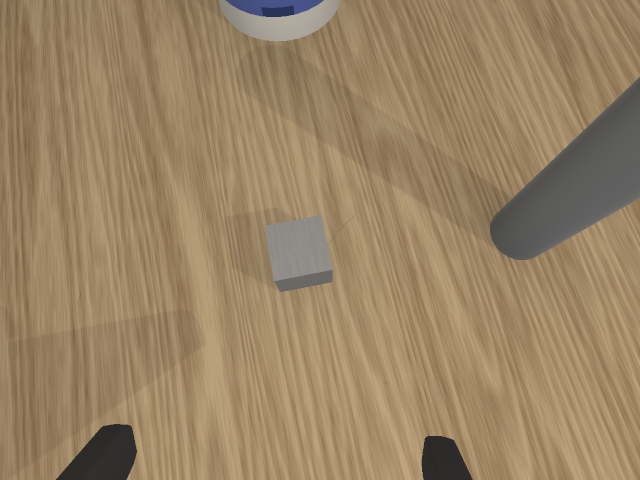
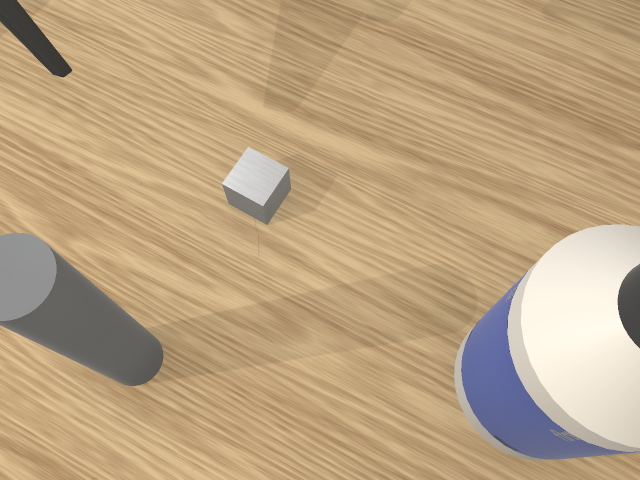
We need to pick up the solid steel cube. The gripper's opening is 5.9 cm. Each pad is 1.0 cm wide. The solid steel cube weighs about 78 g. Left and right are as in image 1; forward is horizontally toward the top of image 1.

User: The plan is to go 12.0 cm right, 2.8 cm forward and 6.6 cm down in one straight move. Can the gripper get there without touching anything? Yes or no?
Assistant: Yes
